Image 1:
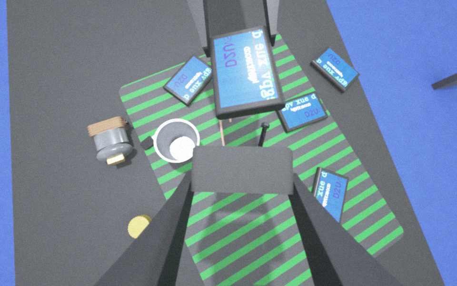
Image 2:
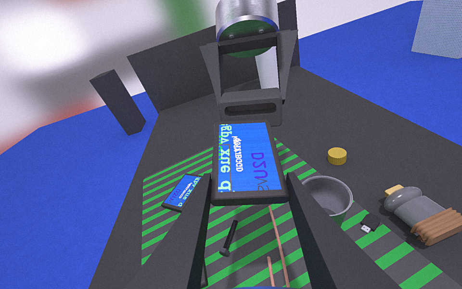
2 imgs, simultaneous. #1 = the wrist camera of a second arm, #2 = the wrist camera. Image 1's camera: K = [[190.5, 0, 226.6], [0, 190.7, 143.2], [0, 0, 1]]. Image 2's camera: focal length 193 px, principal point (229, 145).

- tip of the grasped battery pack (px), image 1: (250, 112)
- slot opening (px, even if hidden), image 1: (241, 147)
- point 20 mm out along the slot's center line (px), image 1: (241, 120)
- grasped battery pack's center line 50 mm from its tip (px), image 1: (241, 60)
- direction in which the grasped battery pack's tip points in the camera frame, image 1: [0.10, 0.92, -0.37]
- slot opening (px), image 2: (249, 110)
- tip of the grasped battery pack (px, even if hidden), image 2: (241, 124)
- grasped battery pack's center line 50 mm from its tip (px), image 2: (246, 166)
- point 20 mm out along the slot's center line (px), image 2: (248, 118)
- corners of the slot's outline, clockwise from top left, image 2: (223, 106), (276, 102), (276, 113), (225, 117)
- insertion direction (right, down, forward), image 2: [0.14, -0.53, 0.84]
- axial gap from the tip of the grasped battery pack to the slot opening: 27.2 mm
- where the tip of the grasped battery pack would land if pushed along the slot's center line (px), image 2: (244, 113)
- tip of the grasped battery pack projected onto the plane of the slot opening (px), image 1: (249, 148)
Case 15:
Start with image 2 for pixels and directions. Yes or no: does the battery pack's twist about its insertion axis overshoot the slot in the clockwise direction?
Yes
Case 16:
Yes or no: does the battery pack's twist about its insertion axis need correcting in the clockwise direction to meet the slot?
No
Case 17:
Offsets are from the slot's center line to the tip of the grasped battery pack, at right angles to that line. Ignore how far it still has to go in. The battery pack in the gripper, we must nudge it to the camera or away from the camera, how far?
To the camera, 4.6 mm.
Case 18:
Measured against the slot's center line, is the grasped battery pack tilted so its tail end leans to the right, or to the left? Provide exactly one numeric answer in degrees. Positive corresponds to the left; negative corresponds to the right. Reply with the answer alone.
-11
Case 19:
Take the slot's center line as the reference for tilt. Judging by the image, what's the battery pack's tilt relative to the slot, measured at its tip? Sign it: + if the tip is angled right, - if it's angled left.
-11°
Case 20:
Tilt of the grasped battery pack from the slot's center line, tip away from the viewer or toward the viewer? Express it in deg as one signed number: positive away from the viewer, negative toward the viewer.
-12
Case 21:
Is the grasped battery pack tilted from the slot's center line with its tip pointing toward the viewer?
yes
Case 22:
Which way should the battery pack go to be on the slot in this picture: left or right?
right
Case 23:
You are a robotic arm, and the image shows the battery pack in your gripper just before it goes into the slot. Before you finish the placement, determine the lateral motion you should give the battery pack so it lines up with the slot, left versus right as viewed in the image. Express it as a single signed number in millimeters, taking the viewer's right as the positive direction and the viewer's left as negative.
+5.6 mm
